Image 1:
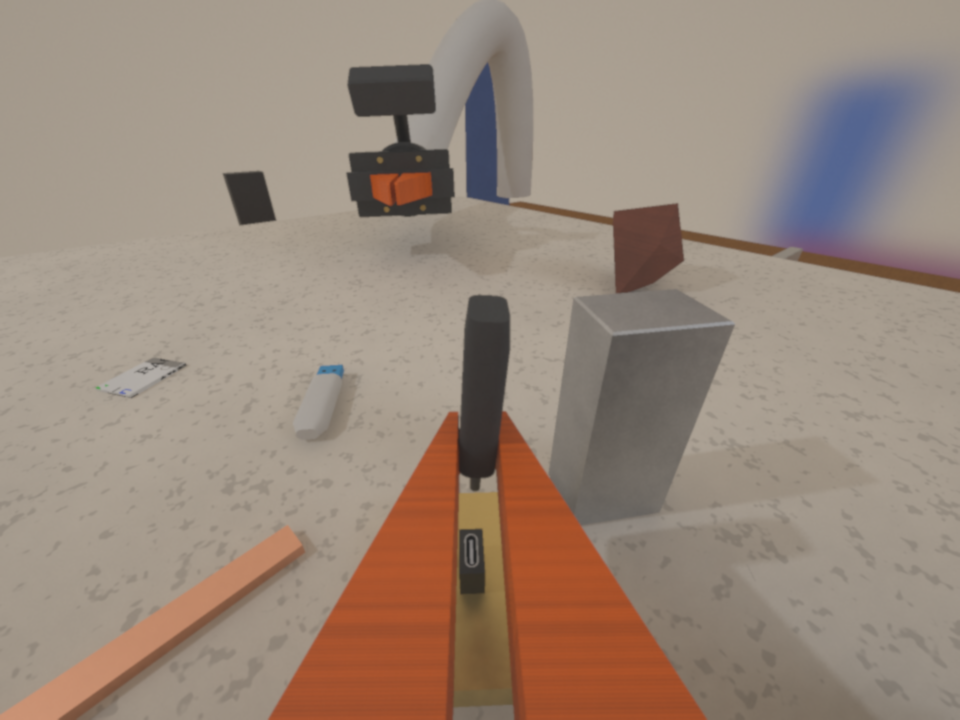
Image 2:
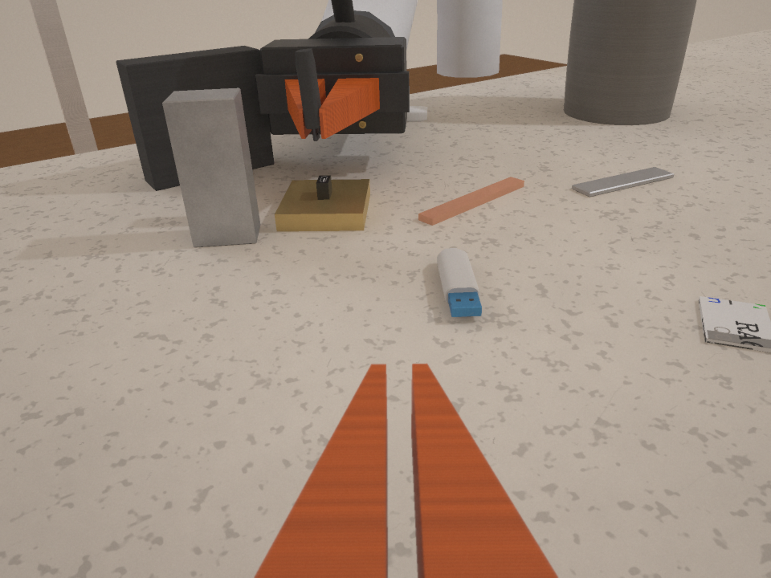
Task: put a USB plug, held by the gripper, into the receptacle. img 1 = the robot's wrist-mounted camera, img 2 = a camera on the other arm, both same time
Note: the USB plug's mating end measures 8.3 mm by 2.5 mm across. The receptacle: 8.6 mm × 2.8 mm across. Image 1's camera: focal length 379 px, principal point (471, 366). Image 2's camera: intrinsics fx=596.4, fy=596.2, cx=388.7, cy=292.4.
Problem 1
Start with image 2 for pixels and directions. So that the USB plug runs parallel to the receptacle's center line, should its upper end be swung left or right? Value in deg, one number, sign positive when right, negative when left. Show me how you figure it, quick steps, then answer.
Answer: Tip at (316, 139)
30 mm back along its center line: (308, 80)
If it were straight, that would be at (311, 80)
The difference has a component of 3.4 px left
At about 1.99 px/mm, that's 3.4 / 1.99 = 1.7 mm
Its upper end leans asin(1.7 / 30) = 3° that way, so its tip points right
=> 3
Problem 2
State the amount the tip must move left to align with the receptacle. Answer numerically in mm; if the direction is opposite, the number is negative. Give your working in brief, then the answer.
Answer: Tip at (316, 139), receptacle at (323, 179)
Gap along the axis ≈ 23.3 mm
Pushed straight in, it lands at (320, 181)
Its miss has a component of 3.2 px left
Scale that way ≈ 1.81 px/mm
Offset = 3.2 / 1.81 = 1.8 mm
=> -1.8
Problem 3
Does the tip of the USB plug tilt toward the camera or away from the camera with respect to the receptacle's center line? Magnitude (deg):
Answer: Toward, 2 degrees
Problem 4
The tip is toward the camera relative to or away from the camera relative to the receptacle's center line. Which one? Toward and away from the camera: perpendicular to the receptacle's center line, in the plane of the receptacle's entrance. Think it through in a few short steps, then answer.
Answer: Image 2: tip at (316, 139), receptacle at (323, 179)
Image 1: tip at (474, 477), receptacle at (471, 550)
Let g be the gap along the axis, d the offset away from image 2's camera, and s the offset to the right in image 2
s ≈ -1.8 mm
In image 2 it looks 20.9 mm out along the axis: 0.94 g + 0.33 d = 20.9
In image 1 it looks 15.5 mm out along the axis: 0.53 g - 0.84 d - 0.15 s = 15.5
Solving: g = 23.4 mm, d = -3.4 mm
=> Toward
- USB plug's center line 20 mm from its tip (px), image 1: (479, 414)
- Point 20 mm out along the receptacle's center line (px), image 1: (470, 500)
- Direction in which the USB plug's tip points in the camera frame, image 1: [-0.05, 0.83, 0.55]
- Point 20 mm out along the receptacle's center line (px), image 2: (320, 143)
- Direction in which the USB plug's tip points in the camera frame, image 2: [0.09, 0.87, 0.49]
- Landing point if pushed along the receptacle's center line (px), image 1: (475, 536)
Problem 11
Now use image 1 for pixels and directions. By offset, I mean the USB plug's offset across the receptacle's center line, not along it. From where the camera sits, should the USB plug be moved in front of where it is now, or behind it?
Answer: in front
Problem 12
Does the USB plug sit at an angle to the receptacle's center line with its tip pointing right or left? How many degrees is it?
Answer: Left, 4 degrees
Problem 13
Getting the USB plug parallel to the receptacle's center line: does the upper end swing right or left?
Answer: Left
